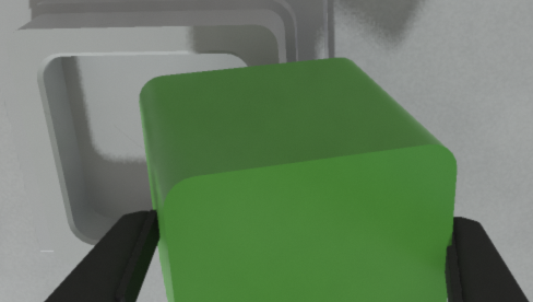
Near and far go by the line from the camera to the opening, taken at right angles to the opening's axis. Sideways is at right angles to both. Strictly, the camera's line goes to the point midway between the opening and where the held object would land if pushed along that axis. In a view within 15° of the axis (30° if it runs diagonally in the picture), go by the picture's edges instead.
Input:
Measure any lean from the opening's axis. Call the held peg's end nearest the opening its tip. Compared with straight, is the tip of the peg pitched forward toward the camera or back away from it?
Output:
The tip is pitched back away from the camera.
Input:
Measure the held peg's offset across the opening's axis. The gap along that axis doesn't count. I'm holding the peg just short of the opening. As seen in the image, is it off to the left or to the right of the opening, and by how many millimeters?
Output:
To the right, 19.0 mm
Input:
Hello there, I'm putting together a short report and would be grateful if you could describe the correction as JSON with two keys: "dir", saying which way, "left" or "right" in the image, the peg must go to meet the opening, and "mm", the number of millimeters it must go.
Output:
{"dir": "left", "mm": 19.0}
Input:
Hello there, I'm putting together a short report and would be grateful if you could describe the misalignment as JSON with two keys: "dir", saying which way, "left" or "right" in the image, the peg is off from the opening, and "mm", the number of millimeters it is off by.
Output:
{"dir": "right", "mm": 19.0}
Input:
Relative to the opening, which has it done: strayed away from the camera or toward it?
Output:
toward
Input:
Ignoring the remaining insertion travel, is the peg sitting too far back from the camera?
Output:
No.
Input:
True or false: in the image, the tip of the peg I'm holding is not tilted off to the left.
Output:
False
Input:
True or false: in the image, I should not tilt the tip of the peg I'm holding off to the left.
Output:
True
